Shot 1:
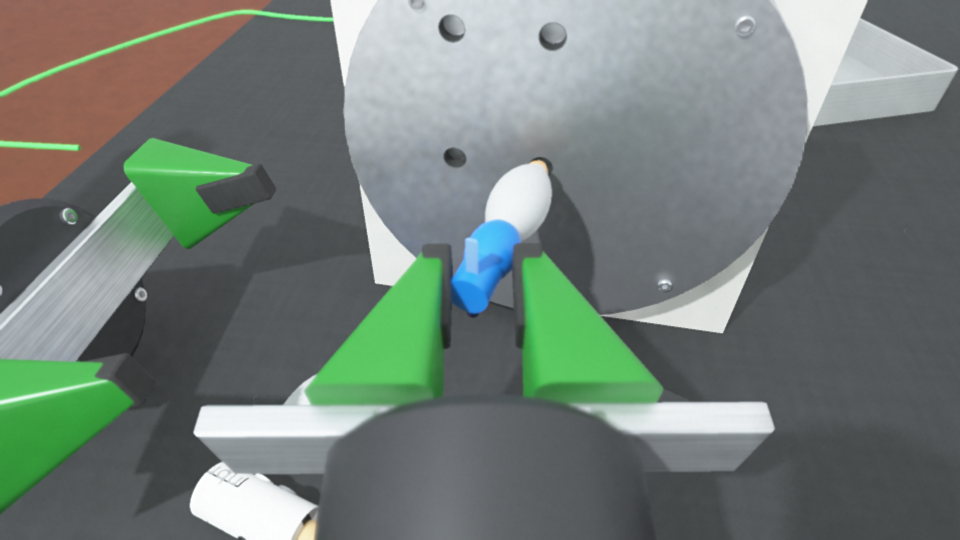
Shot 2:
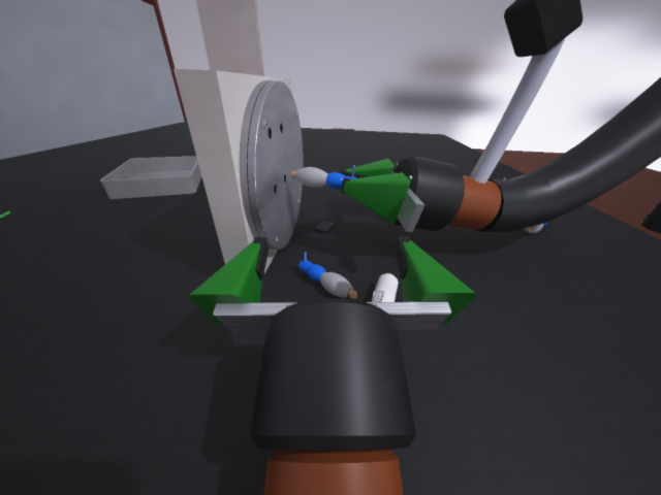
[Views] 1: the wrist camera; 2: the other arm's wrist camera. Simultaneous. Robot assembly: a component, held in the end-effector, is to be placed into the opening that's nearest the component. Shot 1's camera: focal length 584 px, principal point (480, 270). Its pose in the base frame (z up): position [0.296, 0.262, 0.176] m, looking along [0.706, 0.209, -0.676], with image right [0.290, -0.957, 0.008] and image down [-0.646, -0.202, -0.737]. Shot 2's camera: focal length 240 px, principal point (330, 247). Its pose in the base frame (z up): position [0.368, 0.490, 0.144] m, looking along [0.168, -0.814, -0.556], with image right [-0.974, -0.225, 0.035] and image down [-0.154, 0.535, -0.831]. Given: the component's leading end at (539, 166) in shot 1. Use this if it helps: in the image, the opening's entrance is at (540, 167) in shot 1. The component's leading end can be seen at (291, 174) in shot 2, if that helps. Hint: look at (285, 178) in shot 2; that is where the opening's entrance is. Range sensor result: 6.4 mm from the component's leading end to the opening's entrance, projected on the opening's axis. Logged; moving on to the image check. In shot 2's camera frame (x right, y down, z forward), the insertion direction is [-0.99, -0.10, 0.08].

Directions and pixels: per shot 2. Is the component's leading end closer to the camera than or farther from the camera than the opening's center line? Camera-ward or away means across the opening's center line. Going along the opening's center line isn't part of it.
closer
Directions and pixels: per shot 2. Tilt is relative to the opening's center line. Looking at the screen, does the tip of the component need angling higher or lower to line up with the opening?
Lower
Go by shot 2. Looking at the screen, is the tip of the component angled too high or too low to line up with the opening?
Too high
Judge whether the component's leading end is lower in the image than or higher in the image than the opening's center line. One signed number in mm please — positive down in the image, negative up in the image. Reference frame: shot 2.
-4.2
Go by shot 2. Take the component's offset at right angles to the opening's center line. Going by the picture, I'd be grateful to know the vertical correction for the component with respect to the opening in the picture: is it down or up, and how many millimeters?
Down, 4.2 mm
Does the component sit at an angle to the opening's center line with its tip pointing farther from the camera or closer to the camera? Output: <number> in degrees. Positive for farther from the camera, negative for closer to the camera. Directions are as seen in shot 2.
9
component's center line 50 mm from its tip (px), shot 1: (480, 272)
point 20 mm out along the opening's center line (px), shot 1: (532, 204)
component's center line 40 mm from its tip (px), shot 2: (334, 180)
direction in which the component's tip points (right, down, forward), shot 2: [-0.95, -0.21, 0.22]
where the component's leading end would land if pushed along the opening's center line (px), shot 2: (284, 173)
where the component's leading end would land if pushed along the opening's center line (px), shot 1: (542, 155)
